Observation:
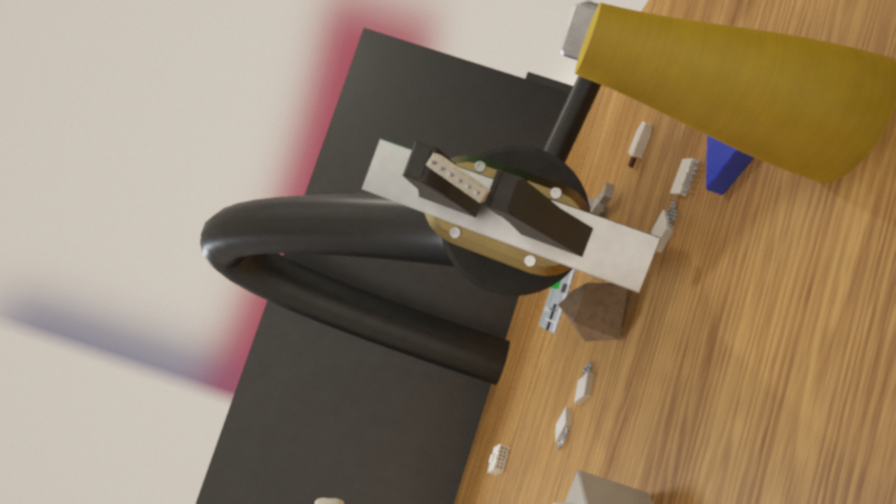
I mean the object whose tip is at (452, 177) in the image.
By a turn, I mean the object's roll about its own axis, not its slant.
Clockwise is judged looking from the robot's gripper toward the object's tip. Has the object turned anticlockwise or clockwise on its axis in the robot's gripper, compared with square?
anticlockwise
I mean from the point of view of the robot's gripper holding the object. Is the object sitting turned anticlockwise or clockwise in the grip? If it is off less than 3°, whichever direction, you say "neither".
anticlockwise
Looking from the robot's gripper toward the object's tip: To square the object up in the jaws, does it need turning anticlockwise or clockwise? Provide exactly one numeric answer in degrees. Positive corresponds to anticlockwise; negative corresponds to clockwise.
-15.2
